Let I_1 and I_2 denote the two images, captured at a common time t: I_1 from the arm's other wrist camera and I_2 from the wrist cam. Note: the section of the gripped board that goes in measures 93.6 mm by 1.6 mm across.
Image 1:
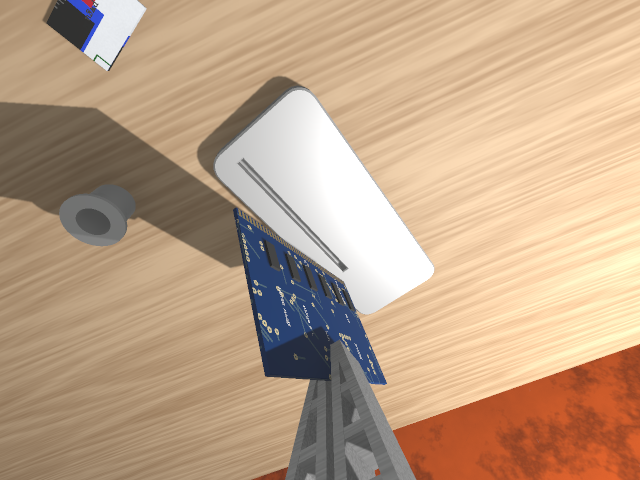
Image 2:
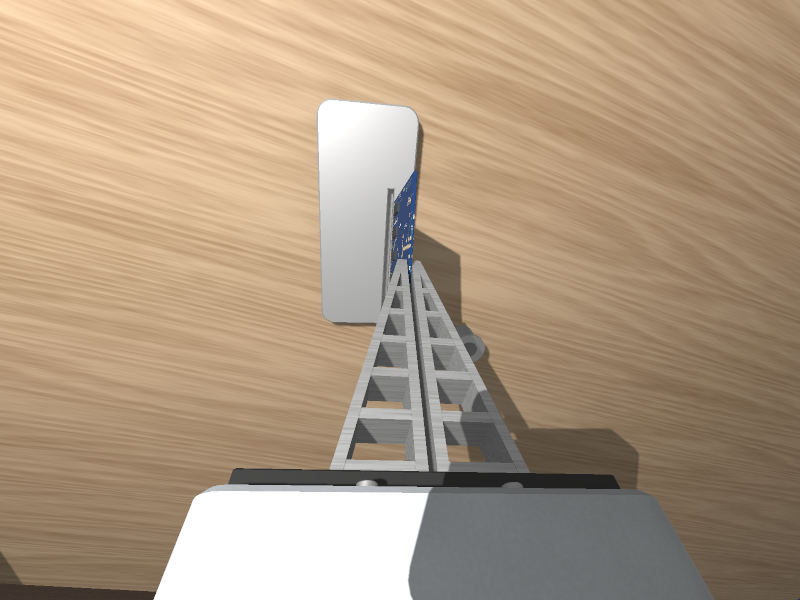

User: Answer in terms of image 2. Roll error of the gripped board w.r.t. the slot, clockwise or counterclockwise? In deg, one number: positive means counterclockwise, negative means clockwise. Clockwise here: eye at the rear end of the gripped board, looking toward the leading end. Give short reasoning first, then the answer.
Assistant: Across its leading end, its midline runs from (387, 341) to (394, 206)
Matched to the slot, that would run from (389, 341) to (392, 206)
So it's rolled about 2° clockwise
Answer: -2
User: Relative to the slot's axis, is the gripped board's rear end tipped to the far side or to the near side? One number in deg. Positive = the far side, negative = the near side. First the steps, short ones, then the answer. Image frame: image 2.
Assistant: Leading end at (391, 274)
50 mm back along its center line: (405, 272)
If it were straight, that would be at (398, 308)
The difference has a component of 30.6 px to the near side
At about 1.79 px/mm, that's 30.6 / 1.79 = 17.1 mm
Its rear end leans asin(17.1 / 50) = 20° that way, so its leading end points to the far side
Answer: -20
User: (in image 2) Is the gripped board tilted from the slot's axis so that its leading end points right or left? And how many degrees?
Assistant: 9 degrees left
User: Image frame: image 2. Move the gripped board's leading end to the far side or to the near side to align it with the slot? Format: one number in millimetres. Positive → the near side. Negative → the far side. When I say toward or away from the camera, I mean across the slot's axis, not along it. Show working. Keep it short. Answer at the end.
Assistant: Image 2: leading end at (391, 274), slot at (387, 256)
Image 1: leading end at (302, 254), slot at (299, 223)
Let g be the gap along the axis, d the offset away from image 2's camera, and s the offset to the right in image 2
s ≈ -0.2 mm
In image 2 it looks 11.9 mm out along the axis: 0.3 g + 0.95 d = 11.9
In image 1 it looks 15.2 mm out along the axis: 0.48 g - 0.59 d + 0.64 s = 15.2
Solving: g = 34.1 mm, d = 1.8 mm
Answer: 1.8
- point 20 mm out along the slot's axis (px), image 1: (302, 241)
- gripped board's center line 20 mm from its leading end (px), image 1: (314, 288)
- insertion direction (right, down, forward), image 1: [-0.13, -0.53, 0.84]
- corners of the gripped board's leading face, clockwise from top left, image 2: (393, 206), (396, 206), (388, 341), (386, 341)
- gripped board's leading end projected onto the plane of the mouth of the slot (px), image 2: (387, 258)
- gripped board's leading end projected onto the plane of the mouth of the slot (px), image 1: (297, 221)
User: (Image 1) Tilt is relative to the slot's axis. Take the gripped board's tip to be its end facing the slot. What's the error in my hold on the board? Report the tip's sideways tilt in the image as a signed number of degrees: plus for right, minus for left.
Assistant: -9°
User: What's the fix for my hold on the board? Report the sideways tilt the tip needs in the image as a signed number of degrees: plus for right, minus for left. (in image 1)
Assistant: 9°
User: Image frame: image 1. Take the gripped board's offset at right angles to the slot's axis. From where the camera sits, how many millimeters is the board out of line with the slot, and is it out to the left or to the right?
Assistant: 1.2 mm, to the left
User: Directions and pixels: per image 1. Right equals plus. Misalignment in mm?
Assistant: -1.2 mm
